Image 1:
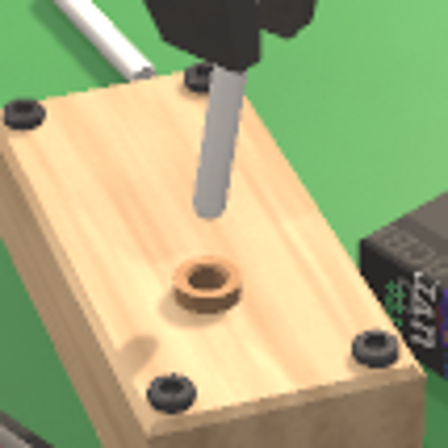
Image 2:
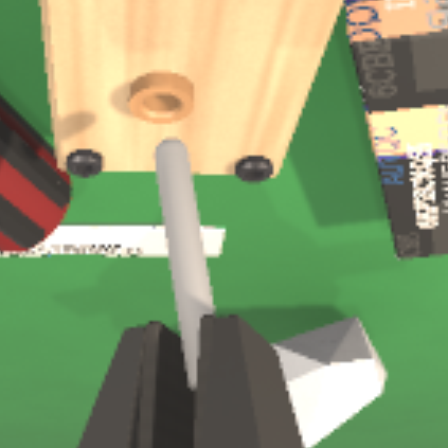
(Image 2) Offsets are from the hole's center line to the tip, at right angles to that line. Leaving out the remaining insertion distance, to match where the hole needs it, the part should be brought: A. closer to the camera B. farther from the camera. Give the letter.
B
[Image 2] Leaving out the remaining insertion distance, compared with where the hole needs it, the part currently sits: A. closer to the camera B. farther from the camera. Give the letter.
A
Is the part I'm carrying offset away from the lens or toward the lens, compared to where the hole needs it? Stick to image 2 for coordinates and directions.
It's offset toward the lens.
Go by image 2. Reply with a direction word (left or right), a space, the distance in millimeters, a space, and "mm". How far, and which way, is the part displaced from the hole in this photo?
right 1.4 mm
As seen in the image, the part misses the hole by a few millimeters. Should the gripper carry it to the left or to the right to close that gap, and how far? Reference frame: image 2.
To the left, 1.4 mm
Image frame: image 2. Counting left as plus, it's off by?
-1.4 mm
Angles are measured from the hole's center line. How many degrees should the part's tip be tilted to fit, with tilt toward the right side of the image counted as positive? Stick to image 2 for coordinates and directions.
8°
